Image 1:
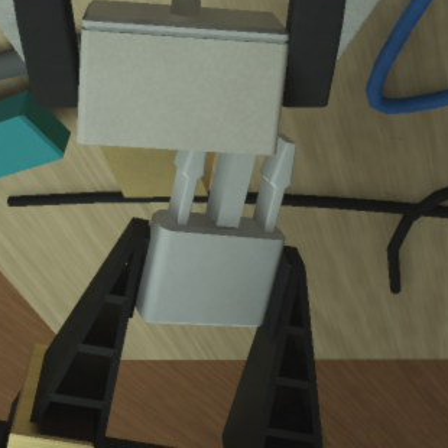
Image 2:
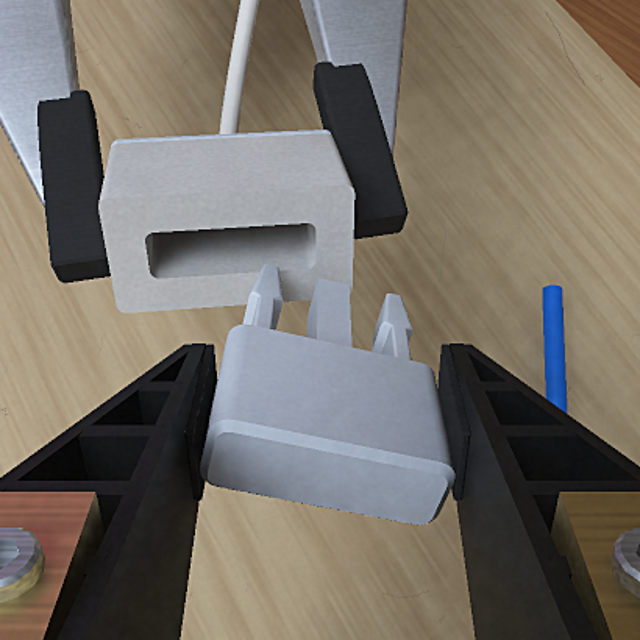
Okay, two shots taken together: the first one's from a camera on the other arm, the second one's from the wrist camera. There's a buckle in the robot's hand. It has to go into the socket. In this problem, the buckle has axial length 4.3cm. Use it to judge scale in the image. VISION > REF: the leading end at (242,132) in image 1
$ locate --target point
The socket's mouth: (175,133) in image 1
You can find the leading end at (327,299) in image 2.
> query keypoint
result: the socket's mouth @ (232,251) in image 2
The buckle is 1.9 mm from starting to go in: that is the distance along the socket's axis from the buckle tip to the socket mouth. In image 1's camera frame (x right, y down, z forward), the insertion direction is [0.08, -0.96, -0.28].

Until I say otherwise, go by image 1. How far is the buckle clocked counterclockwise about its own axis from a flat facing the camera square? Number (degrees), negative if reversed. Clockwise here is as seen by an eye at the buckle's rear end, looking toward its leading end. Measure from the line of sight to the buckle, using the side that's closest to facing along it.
-25
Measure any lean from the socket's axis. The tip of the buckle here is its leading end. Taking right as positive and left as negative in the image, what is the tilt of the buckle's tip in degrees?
8°
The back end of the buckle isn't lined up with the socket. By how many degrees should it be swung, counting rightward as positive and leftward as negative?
+8°
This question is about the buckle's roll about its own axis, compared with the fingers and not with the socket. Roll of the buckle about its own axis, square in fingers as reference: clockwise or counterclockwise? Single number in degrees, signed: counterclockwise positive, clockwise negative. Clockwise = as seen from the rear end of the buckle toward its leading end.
-15
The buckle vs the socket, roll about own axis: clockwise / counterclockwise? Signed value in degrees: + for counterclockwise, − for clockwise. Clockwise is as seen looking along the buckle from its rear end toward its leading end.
-15
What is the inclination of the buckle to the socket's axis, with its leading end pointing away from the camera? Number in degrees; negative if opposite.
4
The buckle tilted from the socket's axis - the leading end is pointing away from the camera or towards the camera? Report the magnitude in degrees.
4 degrees away
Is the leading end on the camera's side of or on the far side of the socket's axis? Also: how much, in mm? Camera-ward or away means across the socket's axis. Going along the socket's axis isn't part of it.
10.3 mm to the far side
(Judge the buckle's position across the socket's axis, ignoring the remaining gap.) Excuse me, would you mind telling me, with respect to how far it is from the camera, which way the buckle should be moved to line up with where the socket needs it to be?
Nearer the camera
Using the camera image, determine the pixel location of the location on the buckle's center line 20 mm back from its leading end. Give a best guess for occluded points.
(221,220)
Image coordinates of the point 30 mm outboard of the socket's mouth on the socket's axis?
(165,268)
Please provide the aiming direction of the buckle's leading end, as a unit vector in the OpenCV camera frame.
[0.22, -0.95, -0.21]
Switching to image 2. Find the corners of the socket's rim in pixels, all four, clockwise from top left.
(143,233), (316,222), (316,268), (150,279)
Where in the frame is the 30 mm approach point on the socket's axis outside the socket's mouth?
(243,367)
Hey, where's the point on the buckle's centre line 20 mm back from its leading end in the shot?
(327,369)
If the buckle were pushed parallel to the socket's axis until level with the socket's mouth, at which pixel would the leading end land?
(326,293)
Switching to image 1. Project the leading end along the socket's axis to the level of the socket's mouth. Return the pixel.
(243,123)
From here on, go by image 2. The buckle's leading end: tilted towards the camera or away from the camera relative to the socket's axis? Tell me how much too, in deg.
4 degrees away
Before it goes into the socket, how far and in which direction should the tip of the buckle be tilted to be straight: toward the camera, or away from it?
4° toward the camera
